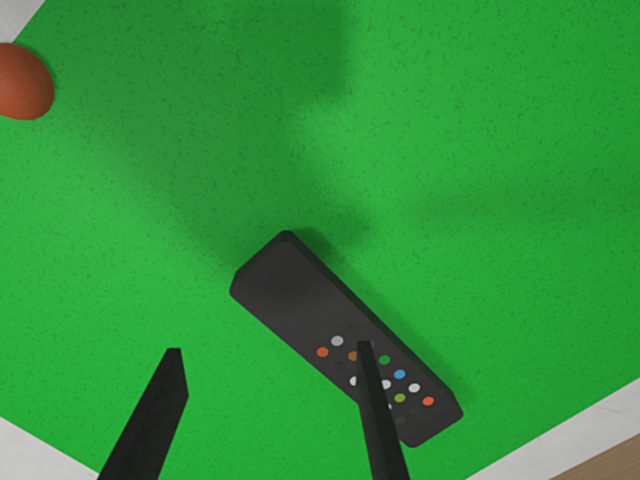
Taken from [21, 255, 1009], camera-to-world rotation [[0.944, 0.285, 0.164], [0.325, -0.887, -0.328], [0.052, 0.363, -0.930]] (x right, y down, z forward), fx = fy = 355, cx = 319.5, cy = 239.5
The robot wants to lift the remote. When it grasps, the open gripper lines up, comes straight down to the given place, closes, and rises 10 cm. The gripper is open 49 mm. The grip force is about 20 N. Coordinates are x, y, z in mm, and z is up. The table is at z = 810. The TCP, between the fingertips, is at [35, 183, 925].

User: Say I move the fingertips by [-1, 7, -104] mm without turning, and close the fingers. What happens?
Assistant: It slips out as the fingers close.

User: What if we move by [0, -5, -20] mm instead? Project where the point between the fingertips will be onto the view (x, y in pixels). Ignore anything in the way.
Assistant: [272, 338]

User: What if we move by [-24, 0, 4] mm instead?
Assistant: [185, 357]
